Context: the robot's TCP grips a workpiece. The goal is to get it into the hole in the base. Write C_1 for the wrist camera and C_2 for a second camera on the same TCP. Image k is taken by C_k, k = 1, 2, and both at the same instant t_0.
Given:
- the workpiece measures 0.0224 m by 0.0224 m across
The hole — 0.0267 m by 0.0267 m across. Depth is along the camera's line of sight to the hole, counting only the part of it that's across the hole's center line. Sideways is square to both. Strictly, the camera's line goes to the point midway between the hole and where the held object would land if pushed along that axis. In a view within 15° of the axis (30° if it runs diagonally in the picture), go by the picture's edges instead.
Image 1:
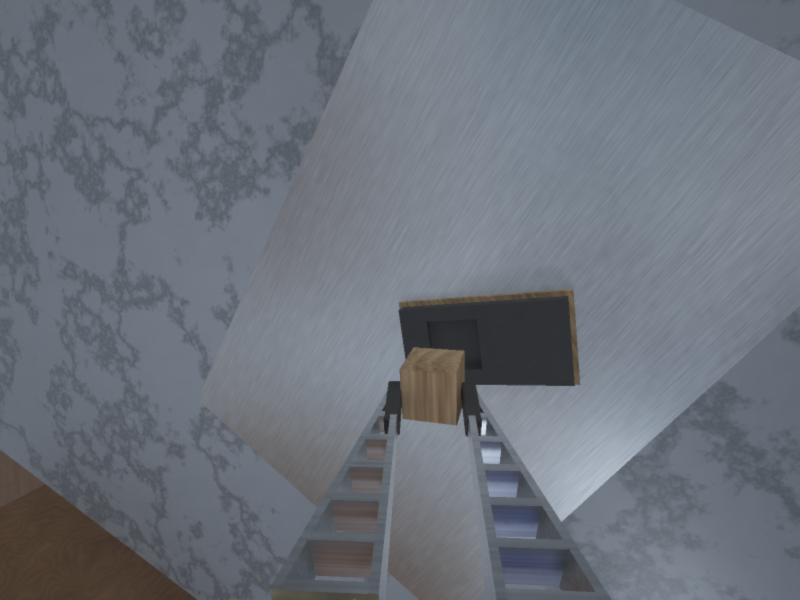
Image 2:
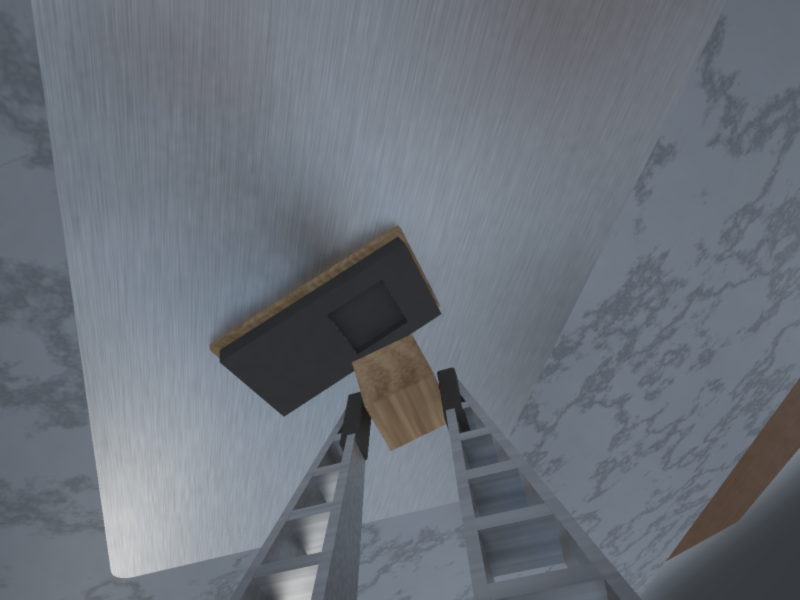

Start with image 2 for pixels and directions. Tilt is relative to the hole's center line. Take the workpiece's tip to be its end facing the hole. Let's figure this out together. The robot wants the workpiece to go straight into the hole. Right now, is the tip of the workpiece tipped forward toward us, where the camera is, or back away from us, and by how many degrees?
Back away from us, 5 degrees.

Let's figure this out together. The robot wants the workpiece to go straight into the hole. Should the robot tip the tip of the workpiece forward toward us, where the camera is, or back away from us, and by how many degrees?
Forward toward us, 5 degrees.

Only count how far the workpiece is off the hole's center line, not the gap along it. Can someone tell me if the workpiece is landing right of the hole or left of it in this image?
It's landing left of it.

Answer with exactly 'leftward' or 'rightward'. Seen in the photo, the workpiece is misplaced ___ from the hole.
leftward

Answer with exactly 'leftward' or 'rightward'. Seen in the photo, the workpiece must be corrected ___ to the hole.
rightward

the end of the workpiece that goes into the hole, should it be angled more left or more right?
left

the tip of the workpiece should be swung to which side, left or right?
left

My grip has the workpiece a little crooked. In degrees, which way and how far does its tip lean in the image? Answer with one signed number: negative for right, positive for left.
-4°

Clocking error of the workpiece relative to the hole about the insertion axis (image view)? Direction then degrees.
CW 7 deg

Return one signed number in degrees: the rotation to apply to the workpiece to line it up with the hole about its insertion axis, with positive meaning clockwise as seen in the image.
-7

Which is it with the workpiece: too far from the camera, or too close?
Too close to the camera, 1.5 mm.
